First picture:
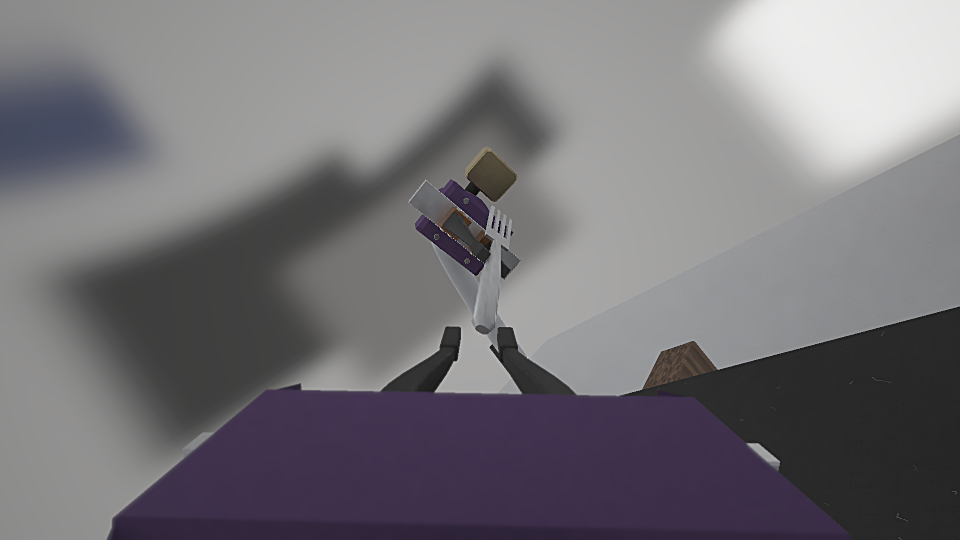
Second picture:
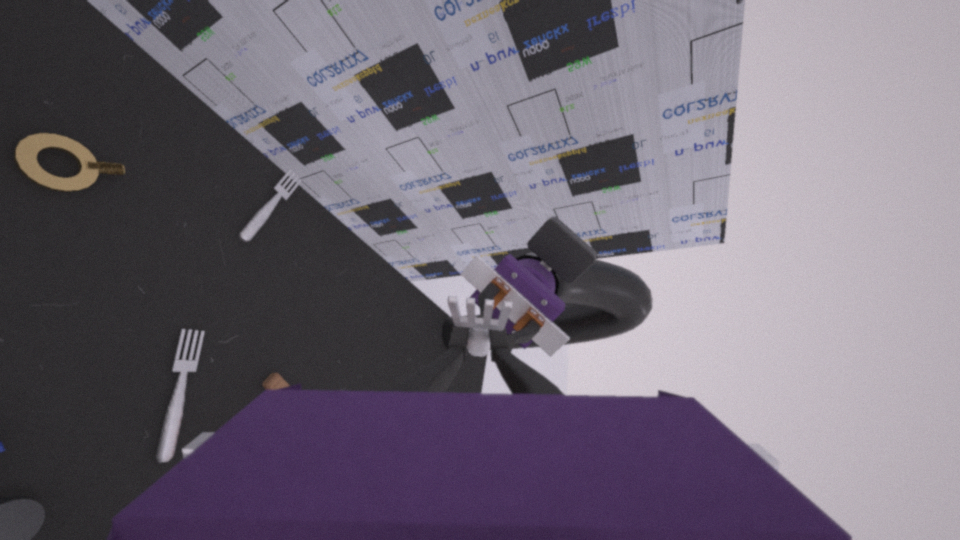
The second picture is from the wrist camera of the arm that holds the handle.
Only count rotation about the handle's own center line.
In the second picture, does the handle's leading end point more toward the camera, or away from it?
Away

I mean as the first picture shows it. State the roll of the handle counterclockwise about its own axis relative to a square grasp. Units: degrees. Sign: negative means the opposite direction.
5

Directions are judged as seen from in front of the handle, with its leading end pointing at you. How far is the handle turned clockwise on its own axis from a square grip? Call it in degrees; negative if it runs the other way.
-5

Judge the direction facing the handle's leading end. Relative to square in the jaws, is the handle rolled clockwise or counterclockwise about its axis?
Counterclockwise
